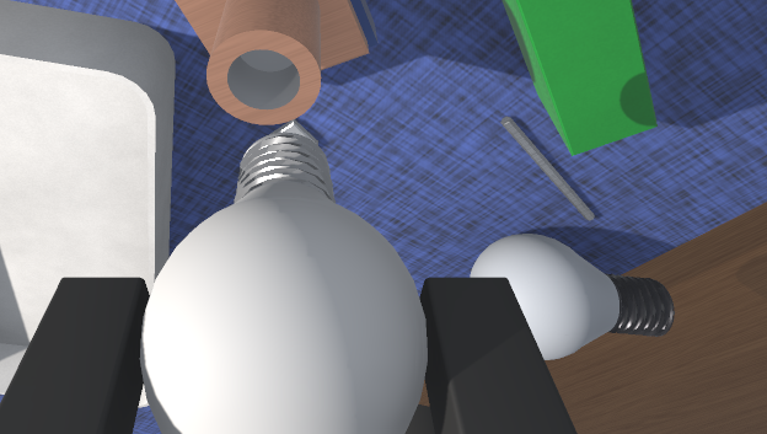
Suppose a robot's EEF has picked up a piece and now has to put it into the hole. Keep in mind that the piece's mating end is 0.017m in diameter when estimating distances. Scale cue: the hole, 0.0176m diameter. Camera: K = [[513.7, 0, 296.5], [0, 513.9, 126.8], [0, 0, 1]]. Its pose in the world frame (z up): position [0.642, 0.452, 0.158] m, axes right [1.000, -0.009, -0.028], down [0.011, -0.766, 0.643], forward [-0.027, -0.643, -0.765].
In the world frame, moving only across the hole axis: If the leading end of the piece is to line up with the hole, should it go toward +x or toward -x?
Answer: -x
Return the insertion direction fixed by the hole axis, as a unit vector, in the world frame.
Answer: [0.00, 0.00, -1.00]
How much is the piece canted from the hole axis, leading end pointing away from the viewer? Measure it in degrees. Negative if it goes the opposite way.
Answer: 13
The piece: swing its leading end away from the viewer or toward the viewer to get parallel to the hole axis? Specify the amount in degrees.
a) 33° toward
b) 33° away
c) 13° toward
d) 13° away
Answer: c
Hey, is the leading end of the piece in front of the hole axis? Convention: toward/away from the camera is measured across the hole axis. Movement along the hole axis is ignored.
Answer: yes
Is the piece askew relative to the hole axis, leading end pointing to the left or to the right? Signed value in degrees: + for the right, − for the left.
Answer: -1
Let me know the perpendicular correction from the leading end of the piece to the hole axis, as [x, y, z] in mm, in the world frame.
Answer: [-6.7, -3.4, 0.0]
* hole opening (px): (263, 80)
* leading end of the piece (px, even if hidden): (284, 170)
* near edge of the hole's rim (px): (266, 49)
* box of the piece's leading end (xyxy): [243, 133, 326, 203]
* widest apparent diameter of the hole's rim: 73 px
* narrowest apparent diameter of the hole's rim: 59 px
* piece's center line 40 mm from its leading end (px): (284, 352)
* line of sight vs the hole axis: 35°
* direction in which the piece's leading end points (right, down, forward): [-0.02, -0.46, 0.89]
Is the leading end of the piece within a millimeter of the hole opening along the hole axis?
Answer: no
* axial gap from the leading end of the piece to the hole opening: 34 mm
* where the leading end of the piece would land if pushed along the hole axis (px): (291, 69)
